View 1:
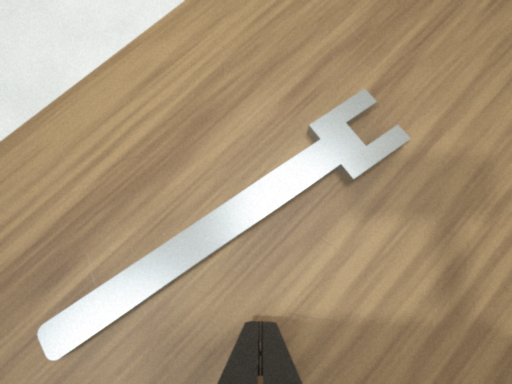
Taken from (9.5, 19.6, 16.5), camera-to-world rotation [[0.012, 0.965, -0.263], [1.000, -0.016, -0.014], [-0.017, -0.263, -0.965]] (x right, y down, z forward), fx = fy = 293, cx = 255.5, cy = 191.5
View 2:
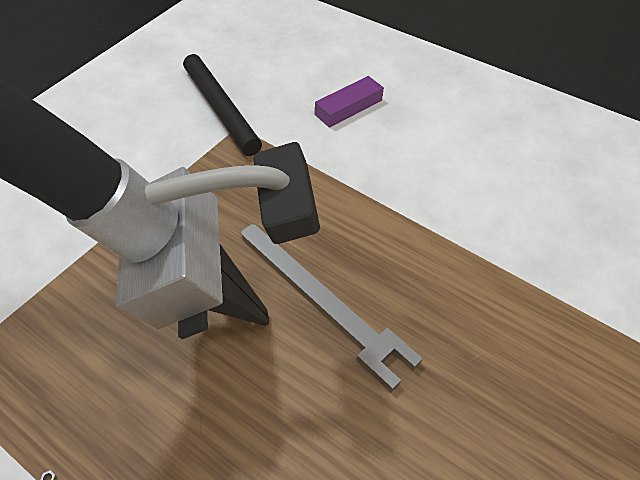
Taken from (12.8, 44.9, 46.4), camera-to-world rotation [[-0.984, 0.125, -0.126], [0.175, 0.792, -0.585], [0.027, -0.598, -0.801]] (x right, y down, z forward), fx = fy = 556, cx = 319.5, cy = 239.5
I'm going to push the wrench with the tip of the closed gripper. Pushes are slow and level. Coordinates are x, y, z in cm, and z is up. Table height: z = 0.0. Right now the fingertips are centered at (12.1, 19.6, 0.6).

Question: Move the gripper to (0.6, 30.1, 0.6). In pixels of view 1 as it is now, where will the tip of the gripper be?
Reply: (432, 116)

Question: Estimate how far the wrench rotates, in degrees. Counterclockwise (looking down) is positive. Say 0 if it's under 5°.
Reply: 0

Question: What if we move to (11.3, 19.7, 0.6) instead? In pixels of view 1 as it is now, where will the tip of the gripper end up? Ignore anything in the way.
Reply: (263, 308)
